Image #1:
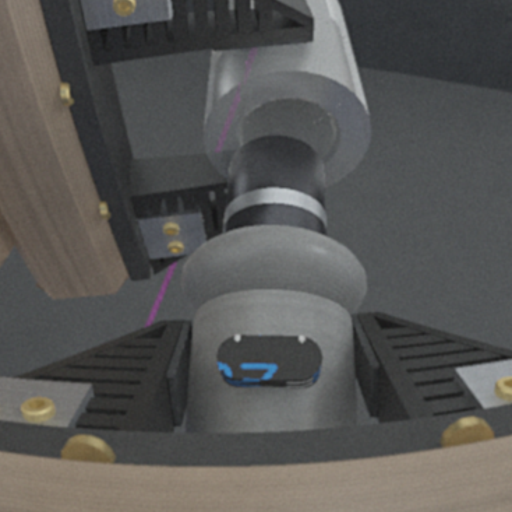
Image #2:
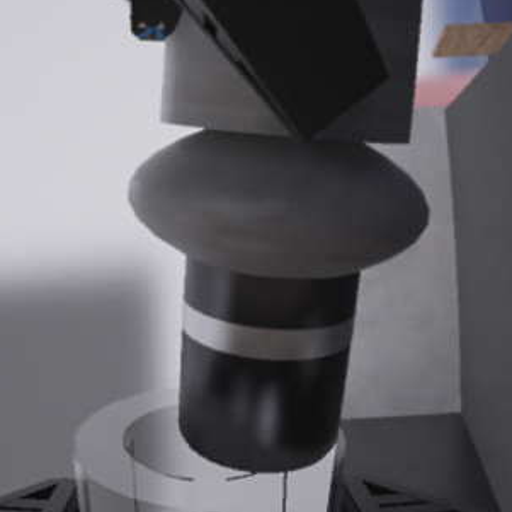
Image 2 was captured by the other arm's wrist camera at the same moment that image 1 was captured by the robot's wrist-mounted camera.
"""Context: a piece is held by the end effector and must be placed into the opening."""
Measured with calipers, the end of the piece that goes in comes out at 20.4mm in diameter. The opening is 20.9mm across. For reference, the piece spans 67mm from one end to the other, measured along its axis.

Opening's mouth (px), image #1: (287, 139)
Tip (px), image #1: (276, 166)
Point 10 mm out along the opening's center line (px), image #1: (290, 173)
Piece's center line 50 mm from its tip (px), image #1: (272, 392)
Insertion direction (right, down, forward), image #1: [-0.08, -0.69, 0.72]
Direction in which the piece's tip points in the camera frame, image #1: [-0.02, -0.73, 0.68]
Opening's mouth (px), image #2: (209, 435)
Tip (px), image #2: (257, 432)
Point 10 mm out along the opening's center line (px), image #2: (208, 364)
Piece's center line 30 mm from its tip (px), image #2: (279, 196)
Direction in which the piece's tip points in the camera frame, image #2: [-0.08, 0.95, 0.29]
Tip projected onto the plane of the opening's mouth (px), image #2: (257, 443)
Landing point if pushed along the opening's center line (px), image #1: (276, 161)

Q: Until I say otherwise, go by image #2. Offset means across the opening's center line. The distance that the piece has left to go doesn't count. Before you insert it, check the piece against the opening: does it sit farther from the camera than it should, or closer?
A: Closer

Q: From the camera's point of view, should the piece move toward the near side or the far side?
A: Toward the far side.

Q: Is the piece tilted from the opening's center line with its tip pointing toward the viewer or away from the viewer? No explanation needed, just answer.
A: Away

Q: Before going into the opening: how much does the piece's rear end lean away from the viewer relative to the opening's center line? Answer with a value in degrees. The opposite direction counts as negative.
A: -3

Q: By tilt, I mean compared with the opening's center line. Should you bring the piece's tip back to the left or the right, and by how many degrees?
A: The right, 4°

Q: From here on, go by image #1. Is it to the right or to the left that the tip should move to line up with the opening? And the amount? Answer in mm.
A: Right, 2.7 mm

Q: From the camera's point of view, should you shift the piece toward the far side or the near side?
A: The near side
